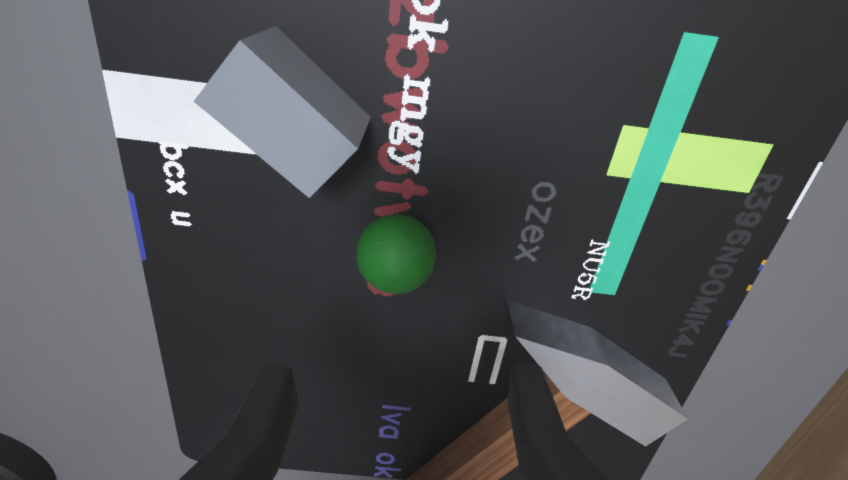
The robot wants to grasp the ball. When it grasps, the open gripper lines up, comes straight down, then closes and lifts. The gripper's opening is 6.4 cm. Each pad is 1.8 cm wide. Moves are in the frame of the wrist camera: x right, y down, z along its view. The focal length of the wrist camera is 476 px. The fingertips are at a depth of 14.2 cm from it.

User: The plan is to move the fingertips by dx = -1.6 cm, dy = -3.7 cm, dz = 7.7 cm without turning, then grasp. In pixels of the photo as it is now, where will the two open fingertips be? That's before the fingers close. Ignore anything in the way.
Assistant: (306, 256) and (444, 255)

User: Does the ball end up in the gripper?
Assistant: Yes.
